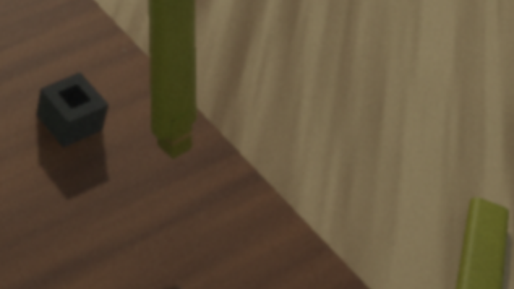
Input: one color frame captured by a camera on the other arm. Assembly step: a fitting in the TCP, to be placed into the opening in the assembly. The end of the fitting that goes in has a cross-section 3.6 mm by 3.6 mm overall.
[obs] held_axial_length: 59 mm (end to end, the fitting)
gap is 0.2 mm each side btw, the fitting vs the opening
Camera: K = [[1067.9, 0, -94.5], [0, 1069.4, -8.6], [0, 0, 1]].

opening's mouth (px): (74, 96)
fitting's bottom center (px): (174, 148)
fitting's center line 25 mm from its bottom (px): (172, 18)
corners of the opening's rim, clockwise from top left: (56, 92), (77, 83), (92, 100), (71, 109)
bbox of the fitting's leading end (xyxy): [159, 137, 189, 159]
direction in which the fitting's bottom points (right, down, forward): [0.17, 0.75, 0.64]
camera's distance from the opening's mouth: 16.7 cm
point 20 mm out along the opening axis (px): (94, 3)
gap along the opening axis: 5 mm
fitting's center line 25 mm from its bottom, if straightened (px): (214, 24)
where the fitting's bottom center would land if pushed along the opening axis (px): (167, 168)
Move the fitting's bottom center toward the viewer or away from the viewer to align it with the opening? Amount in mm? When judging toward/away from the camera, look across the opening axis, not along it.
away, 9 mm
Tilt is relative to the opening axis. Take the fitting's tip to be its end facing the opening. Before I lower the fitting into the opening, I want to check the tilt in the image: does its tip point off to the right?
Yes
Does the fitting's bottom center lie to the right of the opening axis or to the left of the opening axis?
right
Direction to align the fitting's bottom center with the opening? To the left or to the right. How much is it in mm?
left, 16 mm
